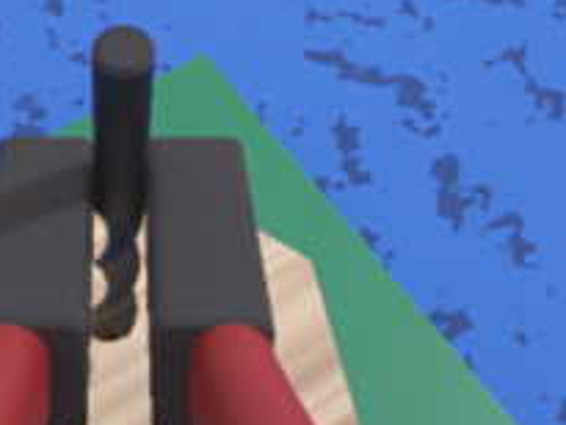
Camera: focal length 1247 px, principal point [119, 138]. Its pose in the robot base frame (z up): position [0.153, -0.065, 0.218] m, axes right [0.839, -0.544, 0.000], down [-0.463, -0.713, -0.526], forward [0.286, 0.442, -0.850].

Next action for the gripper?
Move the gripped part 0.9 mm to the left and 2.3 mm away from the viewer. Then push it straight in.
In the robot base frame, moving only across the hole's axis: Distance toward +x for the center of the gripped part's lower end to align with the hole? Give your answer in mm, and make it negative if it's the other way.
0.5
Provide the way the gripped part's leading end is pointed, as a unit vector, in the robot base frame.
[0.00, 0.03, -1.00]
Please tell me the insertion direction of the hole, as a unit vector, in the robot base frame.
[0.00, 0.00, -1.00]
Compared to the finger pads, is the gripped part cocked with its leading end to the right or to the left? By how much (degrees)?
left, 1 degree
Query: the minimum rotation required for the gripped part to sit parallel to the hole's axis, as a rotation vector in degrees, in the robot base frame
[-2, 0, 0]
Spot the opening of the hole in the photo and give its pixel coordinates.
[108, 321]
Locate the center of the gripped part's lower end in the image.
[115, 320]
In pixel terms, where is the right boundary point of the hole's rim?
[130, 321]
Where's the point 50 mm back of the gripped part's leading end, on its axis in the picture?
[121, 115]
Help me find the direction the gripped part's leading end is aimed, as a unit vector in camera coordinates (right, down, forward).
[-0.01, 0.50, 0.86]
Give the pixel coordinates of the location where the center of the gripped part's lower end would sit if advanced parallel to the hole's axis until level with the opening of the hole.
[115, 338]
